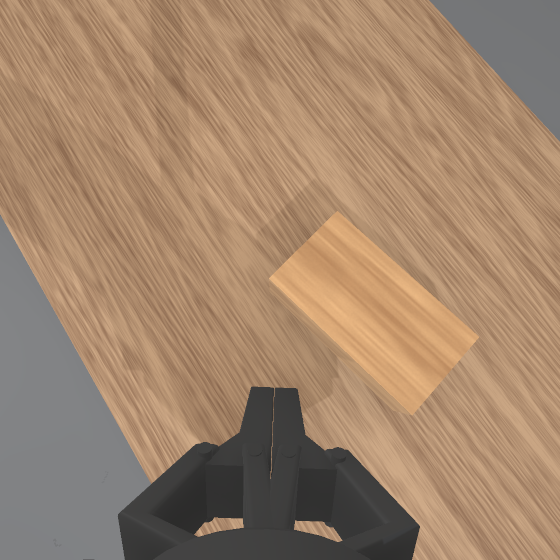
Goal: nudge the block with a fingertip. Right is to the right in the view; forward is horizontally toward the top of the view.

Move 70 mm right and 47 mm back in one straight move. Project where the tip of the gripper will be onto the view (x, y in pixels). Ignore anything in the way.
[466, 547]

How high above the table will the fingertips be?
12 mm

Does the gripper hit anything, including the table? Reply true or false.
false
